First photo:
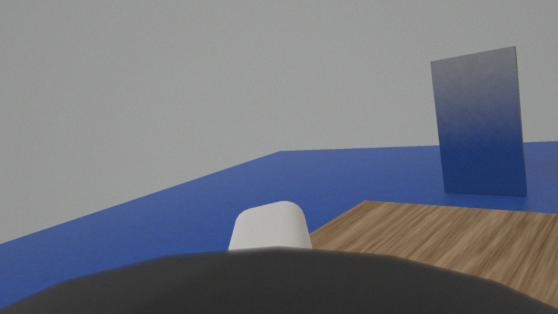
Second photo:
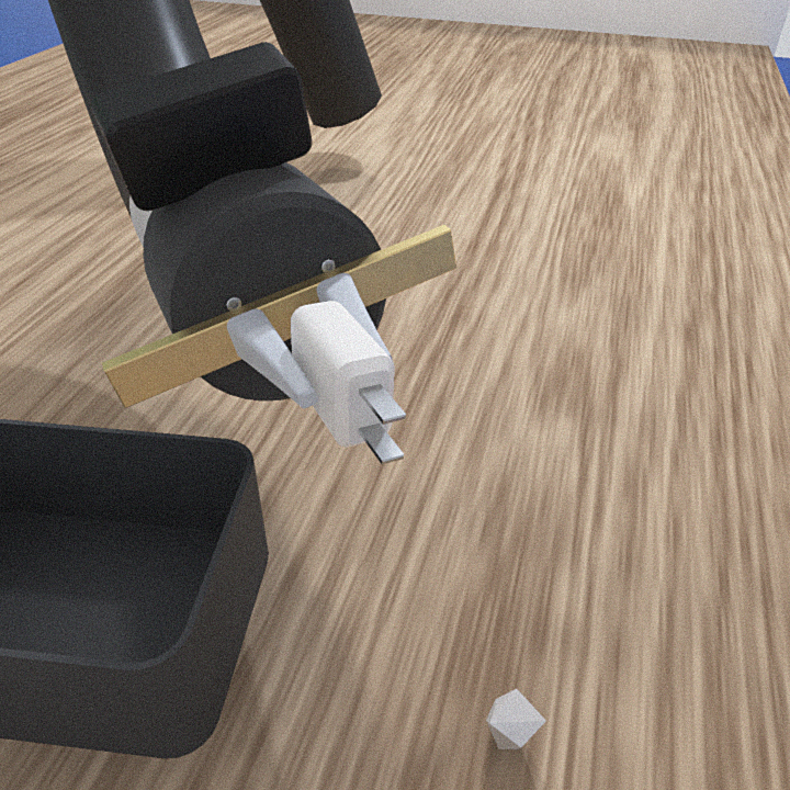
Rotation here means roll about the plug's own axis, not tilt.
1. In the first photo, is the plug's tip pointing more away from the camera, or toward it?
Away

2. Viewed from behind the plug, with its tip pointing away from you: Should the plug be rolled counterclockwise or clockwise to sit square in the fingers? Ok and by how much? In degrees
13.9° clockwise
